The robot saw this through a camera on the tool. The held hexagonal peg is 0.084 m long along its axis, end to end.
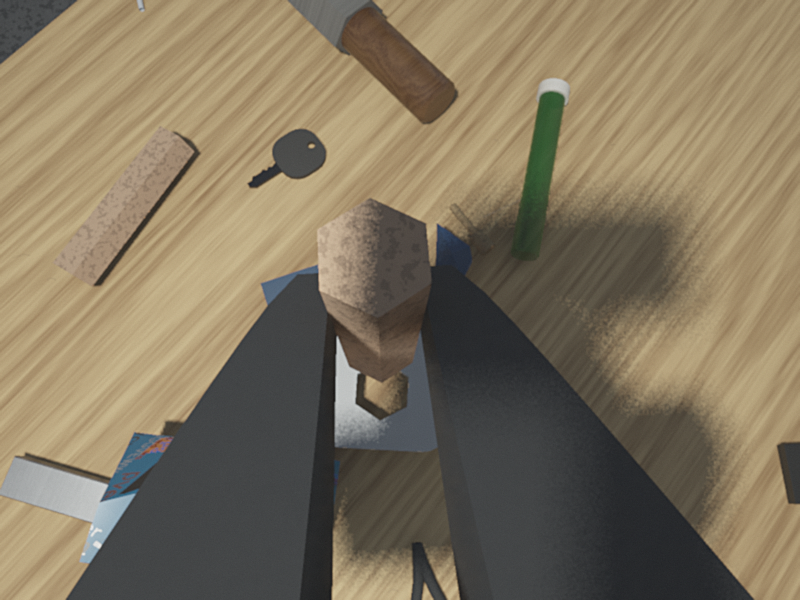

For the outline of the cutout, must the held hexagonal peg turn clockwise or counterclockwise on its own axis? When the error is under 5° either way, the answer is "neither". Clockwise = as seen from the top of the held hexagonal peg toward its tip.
Clockwise
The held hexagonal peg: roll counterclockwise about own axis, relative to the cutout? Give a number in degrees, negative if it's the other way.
+7
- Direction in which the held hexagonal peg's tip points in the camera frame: [-0.02, 0.27, 0.96]
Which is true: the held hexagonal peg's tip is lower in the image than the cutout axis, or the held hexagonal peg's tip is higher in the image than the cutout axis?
Higher
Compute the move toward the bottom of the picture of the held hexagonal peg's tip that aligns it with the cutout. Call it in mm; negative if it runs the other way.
+3.8
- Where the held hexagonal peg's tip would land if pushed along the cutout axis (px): x=381, y=381
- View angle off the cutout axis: 7°
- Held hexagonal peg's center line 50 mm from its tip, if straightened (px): x=377, y=305
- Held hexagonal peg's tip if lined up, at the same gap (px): x=379, y=358
